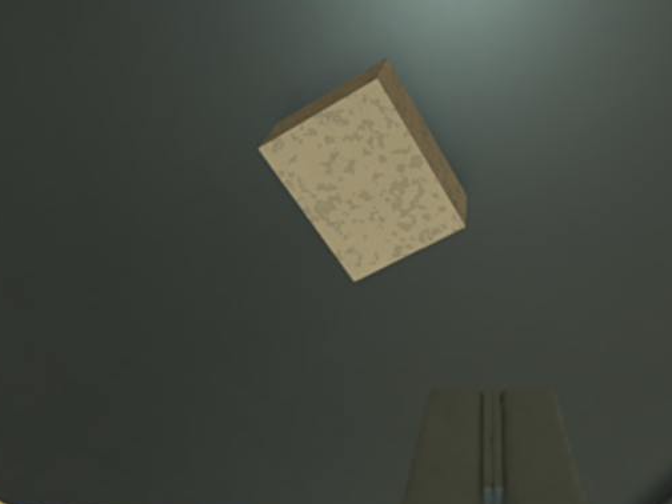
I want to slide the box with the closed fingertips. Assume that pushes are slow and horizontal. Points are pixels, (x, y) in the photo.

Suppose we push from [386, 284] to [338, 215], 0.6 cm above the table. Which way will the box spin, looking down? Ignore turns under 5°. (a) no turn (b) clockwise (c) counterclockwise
b
